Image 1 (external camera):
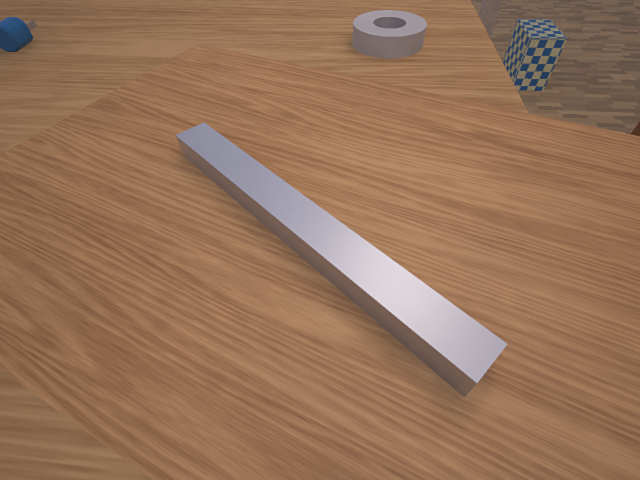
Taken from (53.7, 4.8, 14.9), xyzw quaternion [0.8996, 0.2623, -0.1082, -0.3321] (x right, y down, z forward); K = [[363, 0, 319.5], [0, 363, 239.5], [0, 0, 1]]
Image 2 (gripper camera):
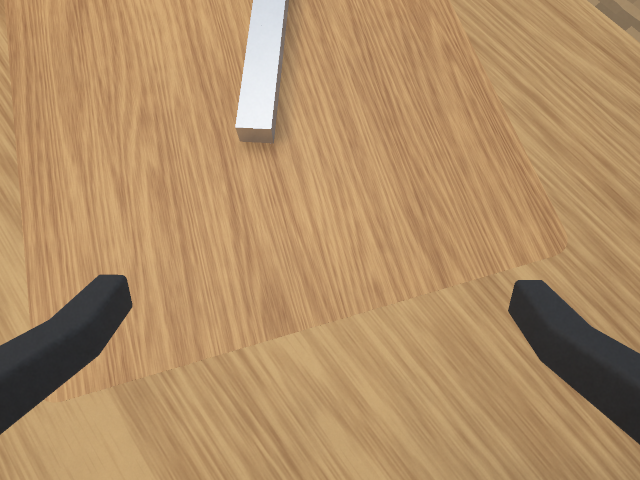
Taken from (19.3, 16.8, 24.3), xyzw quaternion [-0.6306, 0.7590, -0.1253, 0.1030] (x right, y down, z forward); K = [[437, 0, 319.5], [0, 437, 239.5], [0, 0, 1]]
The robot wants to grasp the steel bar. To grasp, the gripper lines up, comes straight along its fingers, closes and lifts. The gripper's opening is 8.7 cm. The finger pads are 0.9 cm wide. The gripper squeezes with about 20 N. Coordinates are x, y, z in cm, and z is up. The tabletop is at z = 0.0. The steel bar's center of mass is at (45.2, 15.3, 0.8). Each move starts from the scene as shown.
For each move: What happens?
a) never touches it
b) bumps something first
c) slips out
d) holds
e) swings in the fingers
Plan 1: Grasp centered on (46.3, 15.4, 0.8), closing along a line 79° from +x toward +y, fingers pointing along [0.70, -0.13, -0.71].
d
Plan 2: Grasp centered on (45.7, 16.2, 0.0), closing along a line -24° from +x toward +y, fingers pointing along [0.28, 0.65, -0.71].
b
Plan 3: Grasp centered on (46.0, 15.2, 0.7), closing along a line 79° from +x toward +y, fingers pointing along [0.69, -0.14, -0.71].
d
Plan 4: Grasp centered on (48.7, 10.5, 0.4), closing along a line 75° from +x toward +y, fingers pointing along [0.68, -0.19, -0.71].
b
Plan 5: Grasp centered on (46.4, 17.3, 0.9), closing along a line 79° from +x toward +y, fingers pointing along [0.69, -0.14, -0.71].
d
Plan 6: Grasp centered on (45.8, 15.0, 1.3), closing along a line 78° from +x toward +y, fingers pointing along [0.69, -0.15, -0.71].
d
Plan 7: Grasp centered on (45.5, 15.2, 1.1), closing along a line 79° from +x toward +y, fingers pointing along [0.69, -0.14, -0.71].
d
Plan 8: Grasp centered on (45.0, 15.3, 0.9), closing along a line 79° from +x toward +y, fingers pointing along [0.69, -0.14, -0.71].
d
